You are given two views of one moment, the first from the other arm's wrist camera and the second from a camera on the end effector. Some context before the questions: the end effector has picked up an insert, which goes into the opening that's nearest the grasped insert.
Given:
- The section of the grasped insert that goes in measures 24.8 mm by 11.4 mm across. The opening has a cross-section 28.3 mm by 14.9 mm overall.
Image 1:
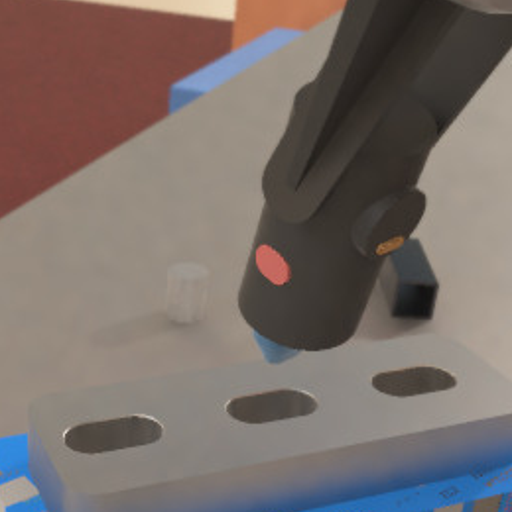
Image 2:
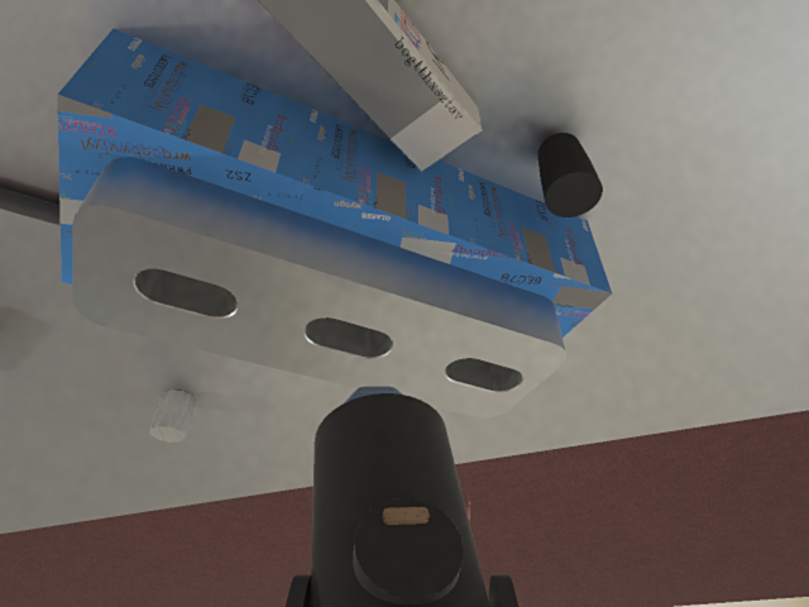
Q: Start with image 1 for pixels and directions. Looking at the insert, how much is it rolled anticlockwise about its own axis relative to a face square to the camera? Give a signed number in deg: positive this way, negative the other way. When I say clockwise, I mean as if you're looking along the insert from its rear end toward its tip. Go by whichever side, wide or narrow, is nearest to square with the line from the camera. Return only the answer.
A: -34
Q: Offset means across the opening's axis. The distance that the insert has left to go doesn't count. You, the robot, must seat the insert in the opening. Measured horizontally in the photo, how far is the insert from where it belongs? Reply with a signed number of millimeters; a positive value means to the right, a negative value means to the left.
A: +1.1 mm
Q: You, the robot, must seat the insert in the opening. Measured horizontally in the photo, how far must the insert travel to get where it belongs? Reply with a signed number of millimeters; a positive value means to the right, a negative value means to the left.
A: -1.1 mm
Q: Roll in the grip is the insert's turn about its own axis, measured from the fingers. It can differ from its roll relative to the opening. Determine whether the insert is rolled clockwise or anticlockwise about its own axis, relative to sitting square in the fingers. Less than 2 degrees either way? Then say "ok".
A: Clockwise
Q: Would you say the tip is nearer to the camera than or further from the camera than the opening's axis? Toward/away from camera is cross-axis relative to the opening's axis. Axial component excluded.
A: Nearer
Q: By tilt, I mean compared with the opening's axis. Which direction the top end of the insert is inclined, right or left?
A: It is inclined to the right.
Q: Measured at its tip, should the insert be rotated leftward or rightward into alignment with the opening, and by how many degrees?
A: Rightward, 9°
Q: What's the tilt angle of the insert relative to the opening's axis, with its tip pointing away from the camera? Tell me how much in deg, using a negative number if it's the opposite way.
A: +14
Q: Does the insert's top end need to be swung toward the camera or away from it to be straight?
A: The top end needs to be swung away from the camera.
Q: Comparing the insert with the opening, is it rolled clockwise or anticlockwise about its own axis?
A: Anticlockwise
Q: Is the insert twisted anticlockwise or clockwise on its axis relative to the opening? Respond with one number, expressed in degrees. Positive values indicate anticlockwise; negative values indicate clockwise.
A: +18
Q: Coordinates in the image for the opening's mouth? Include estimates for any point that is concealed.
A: [272, 405]
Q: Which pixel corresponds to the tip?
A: [282, 352]
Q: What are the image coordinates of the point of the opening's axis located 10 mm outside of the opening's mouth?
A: [275, 376]
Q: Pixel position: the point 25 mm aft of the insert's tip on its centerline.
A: [306, 283]
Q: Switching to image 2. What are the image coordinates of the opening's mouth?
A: [349, 339]
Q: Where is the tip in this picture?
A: [376, 394]
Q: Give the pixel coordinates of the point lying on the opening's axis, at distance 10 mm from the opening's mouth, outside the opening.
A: [346, 365]
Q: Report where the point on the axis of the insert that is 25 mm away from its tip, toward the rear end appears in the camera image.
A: [384, 467]
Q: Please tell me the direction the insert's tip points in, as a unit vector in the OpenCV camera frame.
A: [-0.11, -0.55, 0.83]
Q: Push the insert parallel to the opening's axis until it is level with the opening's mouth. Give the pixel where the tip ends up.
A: [379, 323]
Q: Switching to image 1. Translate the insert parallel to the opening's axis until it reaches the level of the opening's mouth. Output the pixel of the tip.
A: [273, 428]
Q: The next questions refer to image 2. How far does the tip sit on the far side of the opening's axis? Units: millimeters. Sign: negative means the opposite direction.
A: -8.8
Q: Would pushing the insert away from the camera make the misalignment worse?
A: No
